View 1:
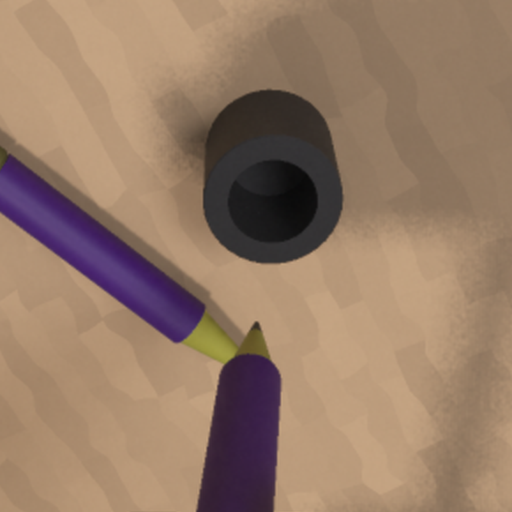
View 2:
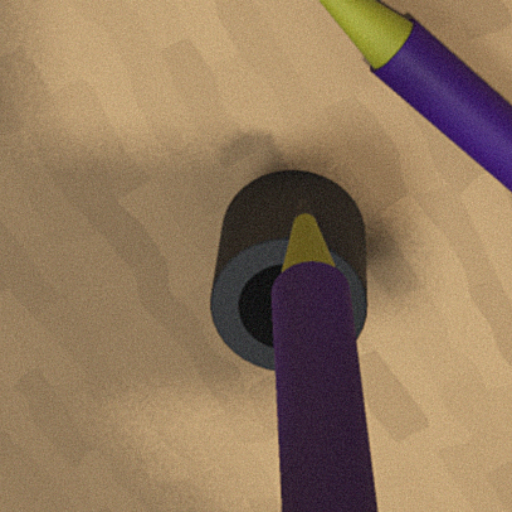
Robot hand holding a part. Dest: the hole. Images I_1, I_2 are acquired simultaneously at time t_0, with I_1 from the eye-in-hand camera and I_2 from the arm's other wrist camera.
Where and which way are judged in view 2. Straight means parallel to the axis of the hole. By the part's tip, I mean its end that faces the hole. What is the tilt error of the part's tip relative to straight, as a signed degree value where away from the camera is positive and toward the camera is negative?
-5.1°
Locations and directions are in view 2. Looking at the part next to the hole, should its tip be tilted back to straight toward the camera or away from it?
Its tip should be tilted back away from the camera.
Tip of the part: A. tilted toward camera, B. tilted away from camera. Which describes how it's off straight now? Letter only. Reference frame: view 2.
A
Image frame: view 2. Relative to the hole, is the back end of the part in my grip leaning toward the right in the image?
Yes
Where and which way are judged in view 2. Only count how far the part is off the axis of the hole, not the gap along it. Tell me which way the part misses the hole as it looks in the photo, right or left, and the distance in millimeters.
Right, 1.6 millimeters
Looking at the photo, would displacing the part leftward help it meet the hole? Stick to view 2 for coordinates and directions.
Yes
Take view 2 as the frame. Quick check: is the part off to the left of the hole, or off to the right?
It's off to the right.
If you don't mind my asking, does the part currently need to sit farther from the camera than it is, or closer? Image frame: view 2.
farther
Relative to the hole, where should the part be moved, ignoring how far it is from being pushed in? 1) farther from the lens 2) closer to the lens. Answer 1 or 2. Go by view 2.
1
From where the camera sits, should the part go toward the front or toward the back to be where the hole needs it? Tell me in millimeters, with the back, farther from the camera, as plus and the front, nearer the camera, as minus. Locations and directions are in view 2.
+28.4 mm
